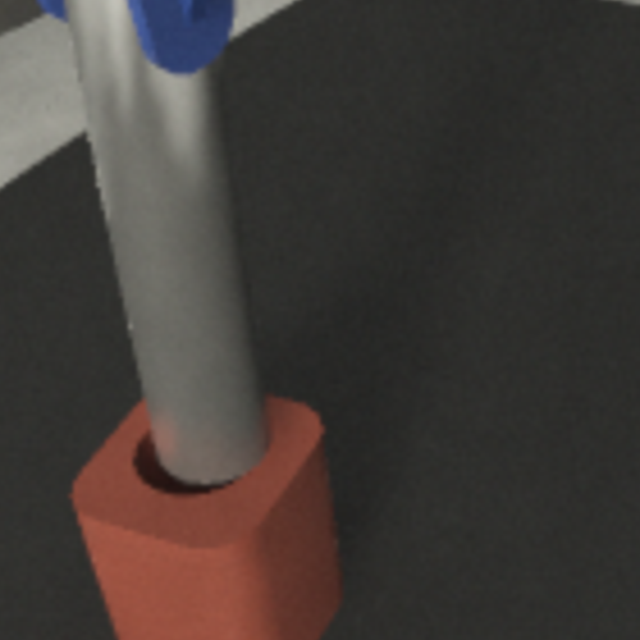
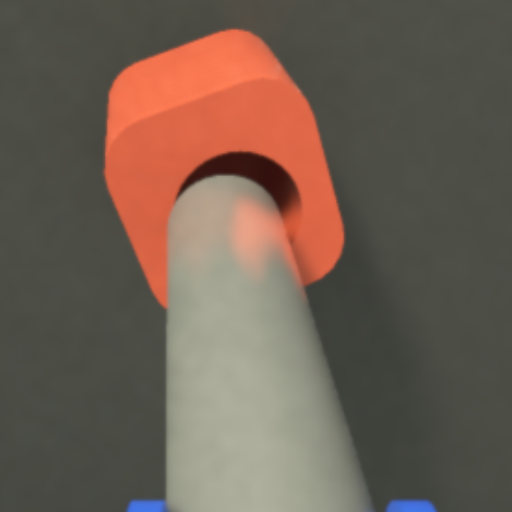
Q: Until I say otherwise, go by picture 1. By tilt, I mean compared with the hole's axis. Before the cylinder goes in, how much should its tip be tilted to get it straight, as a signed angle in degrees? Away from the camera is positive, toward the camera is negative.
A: -3°

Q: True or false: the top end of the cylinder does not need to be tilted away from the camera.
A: False

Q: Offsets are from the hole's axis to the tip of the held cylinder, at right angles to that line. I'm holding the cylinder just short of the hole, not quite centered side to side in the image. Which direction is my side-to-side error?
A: Rightward.

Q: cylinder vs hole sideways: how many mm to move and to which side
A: 3 mm, left
